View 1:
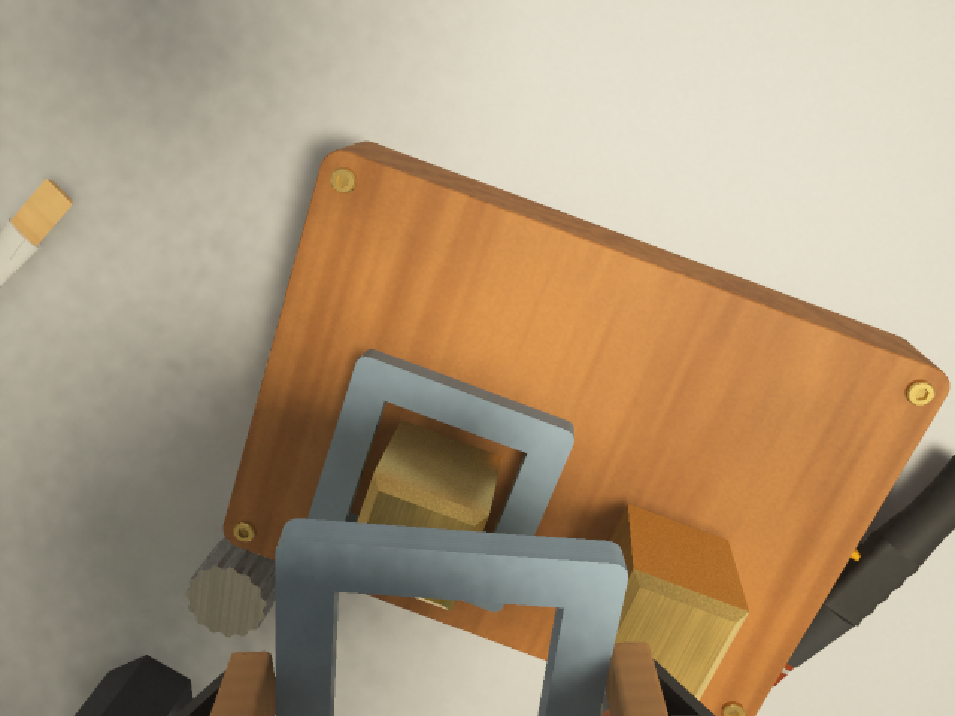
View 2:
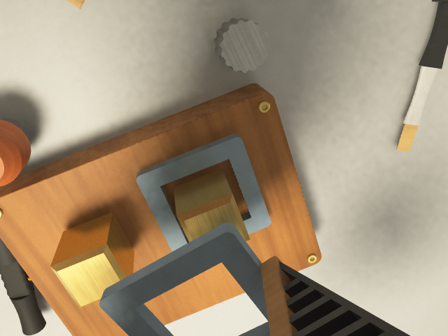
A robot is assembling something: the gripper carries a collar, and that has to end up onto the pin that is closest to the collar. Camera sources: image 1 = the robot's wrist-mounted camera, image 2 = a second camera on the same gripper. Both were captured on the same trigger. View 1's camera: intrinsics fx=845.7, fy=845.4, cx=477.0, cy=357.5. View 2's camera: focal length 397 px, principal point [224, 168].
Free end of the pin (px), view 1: [411, 549]
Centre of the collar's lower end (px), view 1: [441, 659]
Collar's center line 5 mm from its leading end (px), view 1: [440, 684]
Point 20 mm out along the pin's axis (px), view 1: [387, 613]
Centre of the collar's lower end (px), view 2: [206, 307]
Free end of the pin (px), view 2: [215, 230]
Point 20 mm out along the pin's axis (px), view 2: [224, 261]
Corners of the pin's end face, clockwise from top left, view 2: [183, 220], [230, 202], [245, 240], [201, 258]
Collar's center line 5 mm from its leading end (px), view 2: [206, 319]
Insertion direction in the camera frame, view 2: [-0.17, -0.39, 0.91]
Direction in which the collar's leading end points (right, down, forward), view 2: [-0.01, -0.41, 0.91]
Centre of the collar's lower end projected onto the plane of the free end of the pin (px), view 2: [196, 250]
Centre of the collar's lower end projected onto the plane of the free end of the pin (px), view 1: [469, 546]
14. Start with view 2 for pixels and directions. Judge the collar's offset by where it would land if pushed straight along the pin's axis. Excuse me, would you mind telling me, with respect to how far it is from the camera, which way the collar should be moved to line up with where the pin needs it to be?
Nearer the camera
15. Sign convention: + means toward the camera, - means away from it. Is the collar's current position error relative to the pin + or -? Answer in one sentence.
The error is -.
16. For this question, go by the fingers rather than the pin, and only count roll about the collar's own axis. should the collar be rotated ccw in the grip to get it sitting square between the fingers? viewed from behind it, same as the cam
yes
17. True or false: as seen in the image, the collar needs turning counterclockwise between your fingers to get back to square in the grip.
True
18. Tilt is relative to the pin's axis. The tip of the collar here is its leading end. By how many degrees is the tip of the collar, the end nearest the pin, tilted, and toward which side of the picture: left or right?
9° to the right
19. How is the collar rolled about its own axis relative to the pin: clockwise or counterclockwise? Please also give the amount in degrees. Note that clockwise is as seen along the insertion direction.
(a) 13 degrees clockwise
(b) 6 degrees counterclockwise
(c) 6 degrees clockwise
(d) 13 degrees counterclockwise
d
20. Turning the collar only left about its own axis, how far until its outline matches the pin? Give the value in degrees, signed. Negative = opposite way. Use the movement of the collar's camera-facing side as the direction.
-13
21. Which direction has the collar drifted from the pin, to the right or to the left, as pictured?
It has drifted to the left.
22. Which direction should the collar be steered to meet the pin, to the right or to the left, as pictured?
It should be steered to the right.
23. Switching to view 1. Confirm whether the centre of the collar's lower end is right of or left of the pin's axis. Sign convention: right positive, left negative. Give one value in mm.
+10.3
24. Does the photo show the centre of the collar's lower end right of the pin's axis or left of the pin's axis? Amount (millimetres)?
10.3 mm right
